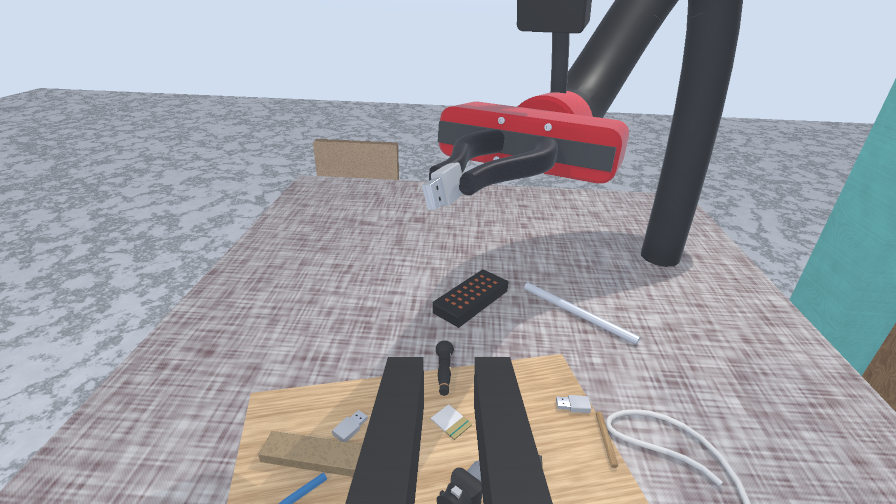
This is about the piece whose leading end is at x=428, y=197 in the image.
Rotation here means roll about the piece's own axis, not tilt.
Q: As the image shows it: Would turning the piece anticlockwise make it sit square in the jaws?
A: no
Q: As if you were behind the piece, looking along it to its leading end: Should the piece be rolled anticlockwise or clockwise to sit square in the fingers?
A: anticlockwise
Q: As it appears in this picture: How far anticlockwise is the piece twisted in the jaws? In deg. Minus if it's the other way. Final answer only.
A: 16
